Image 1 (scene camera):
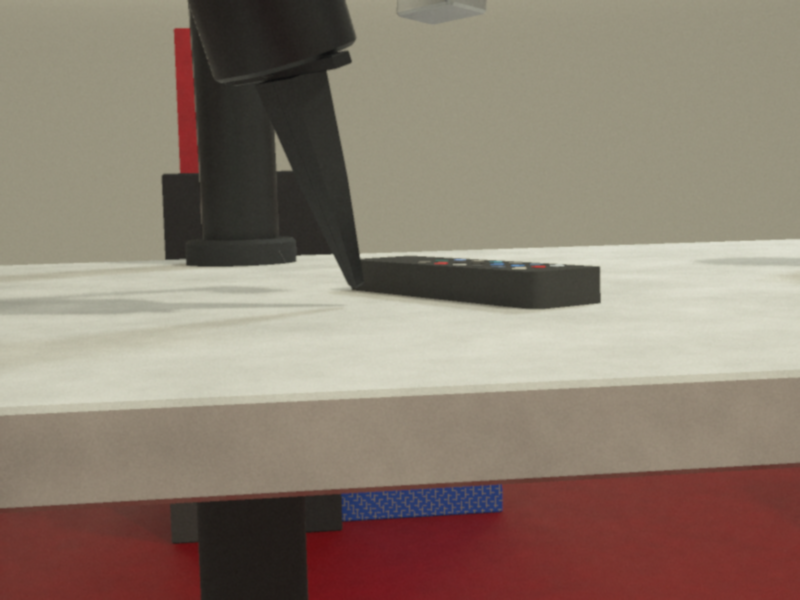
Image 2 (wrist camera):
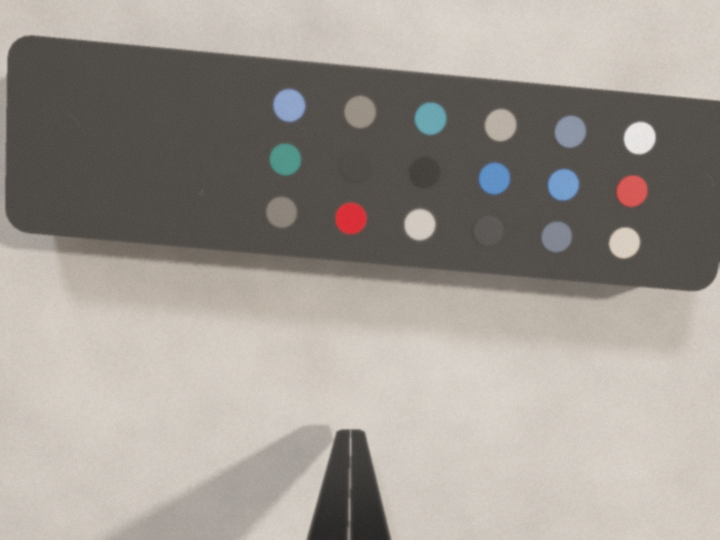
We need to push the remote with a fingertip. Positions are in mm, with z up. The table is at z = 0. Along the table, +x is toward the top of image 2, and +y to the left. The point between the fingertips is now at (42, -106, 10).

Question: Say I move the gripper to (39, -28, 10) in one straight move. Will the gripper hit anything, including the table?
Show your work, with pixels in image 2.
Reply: Path of the gripper's tip: (350, 434) to (48, 447)
Height above the table: 10 mm to 10 mm
Nothing is in the way.
Answer: No.

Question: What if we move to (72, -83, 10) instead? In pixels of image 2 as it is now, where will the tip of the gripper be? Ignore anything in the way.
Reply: (260, 322)
